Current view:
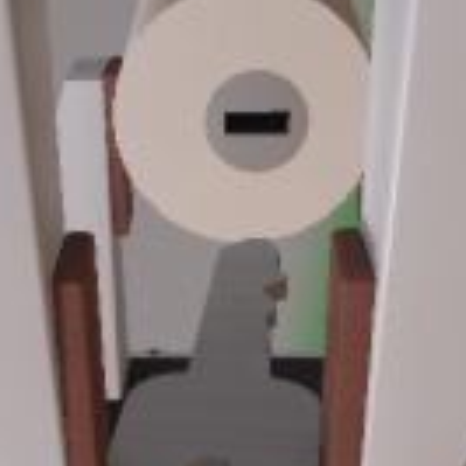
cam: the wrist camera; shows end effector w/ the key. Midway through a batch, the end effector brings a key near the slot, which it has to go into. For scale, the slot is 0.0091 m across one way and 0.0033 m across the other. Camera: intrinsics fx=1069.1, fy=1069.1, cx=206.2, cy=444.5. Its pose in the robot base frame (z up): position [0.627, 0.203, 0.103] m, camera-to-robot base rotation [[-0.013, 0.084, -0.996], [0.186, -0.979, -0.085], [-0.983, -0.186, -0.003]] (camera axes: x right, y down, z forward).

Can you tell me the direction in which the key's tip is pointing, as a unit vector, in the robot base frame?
[-0.83, 0.55, -0.02]
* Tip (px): (258, 248)
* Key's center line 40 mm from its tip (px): (216, 454)
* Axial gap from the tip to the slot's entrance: 29 mm

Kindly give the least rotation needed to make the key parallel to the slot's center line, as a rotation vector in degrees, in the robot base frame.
[3, 5, 1]

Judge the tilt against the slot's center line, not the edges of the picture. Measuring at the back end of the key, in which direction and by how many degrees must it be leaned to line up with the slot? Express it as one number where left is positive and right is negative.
-6.3°
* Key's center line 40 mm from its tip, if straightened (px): (265, 453)
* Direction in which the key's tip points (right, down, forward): [0.13, -0.61, 0.78]
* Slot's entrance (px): (256, 122)

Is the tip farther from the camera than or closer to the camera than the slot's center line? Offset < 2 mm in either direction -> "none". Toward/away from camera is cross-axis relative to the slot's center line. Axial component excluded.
Farther
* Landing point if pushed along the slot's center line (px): (254, 154)
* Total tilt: 6.3°
